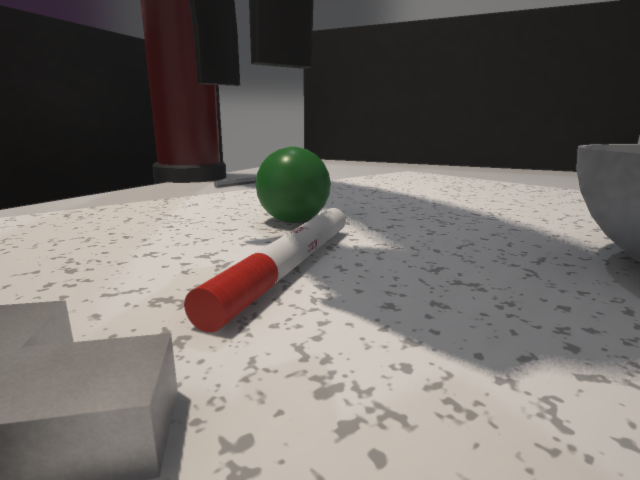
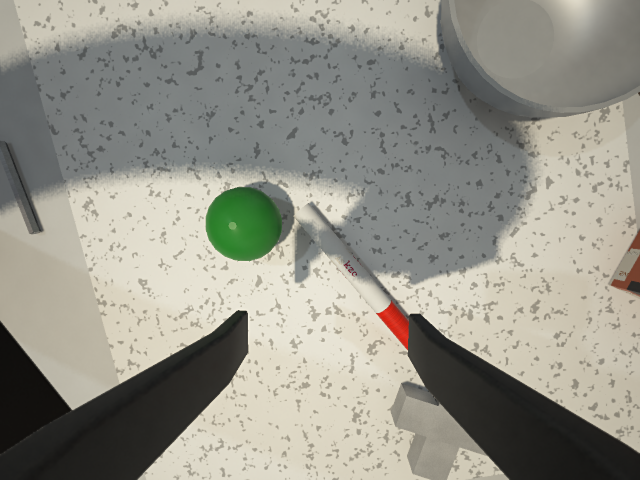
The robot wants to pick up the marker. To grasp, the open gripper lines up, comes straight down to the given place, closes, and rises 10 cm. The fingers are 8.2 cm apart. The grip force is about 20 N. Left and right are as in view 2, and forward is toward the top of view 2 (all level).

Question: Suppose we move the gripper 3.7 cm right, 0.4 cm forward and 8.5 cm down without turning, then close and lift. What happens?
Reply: It's held firmly, and lifts cleanly.

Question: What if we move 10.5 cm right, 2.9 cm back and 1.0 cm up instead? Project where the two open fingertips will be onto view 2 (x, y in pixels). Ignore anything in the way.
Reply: (461, 402) and (638, 407)

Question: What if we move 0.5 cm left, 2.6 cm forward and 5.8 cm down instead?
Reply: (263, 262) and (379, 264)
